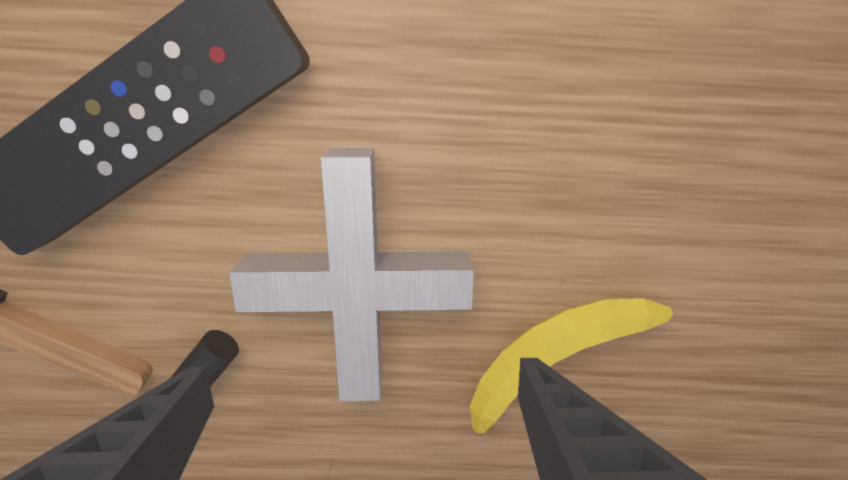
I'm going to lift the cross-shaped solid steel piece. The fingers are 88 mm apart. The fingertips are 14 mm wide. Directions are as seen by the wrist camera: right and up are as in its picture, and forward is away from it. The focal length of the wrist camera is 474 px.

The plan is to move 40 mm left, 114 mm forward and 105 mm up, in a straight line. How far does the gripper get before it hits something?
About 137 mm

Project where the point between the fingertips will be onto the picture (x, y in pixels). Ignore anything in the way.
(316, 118)
